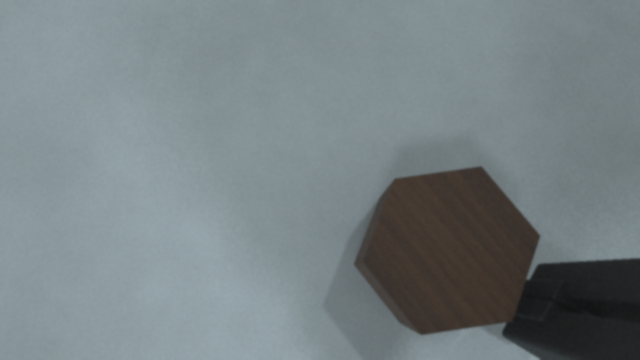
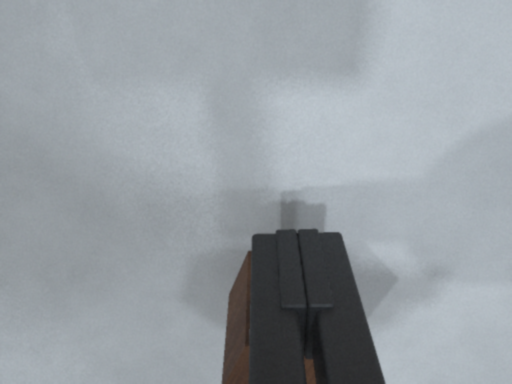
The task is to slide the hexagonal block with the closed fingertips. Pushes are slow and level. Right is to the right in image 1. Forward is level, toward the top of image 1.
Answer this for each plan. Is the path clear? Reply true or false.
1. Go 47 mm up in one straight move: true
